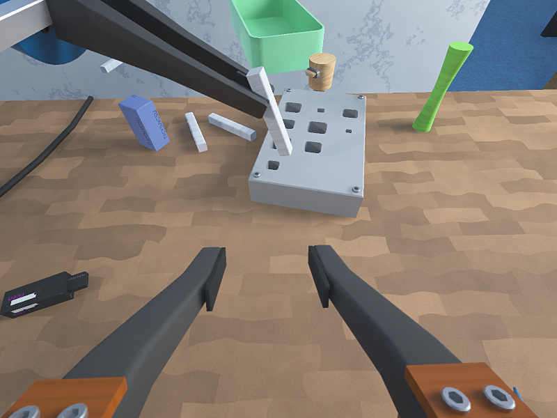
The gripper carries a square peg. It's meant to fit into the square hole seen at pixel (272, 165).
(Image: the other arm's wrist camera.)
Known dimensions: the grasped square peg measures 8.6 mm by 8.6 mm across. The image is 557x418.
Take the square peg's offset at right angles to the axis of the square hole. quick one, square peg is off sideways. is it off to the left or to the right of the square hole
to the right

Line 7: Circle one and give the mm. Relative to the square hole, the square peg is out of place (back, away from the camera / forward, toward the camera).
Forward, toward the camera, 4.2 mm

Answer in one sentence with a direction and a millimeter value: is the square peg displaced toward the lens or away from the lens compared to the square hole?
It is displaced 4.2 mm toward the lens.

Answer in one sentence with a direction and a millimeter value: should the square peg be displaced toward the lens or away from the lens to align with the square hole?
It should be displaced 4.2 mm away from the lens.

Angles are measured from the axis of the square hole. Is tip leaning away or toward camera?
toward

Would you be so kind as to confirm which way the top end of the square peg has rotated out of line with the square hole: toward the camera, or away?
Away

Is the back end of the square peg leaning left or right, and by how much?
Left, 18°
